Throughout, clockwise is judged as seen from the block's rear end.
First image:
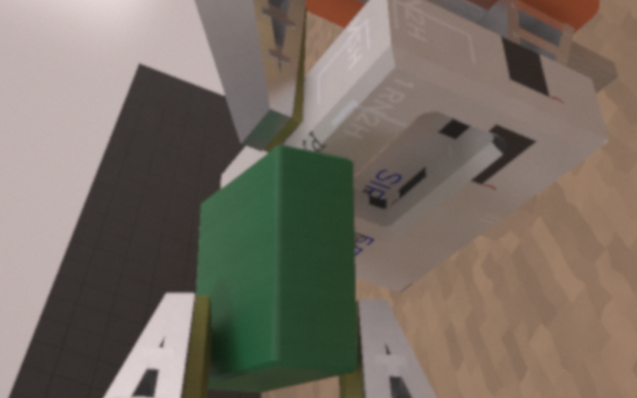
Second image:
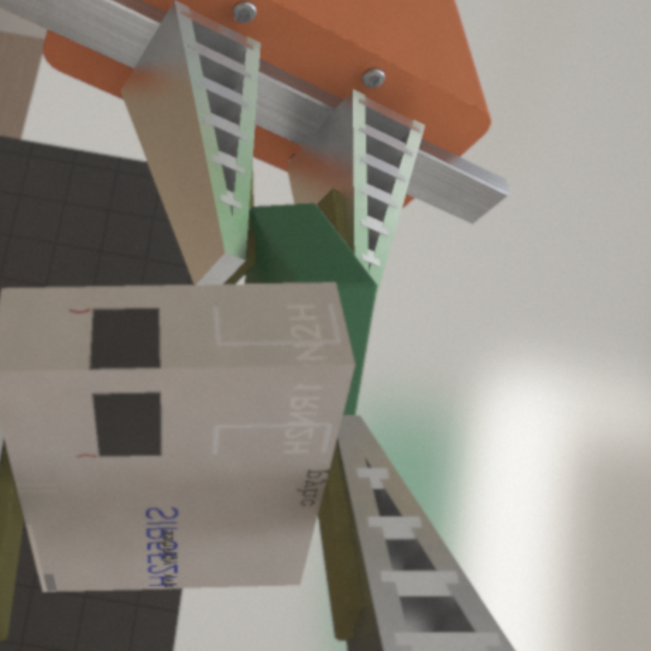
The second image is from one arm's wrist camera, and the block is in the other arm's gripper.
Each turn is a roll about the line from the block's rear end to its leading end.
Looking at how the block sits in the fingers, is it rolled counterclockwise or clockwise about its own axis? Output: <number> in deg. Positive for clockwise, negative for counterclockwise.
25.7
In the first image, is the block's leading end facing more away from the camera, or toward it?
away
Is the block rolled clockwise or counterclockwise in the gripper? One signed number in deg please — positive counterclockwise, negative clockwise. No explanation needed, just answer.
-25.7
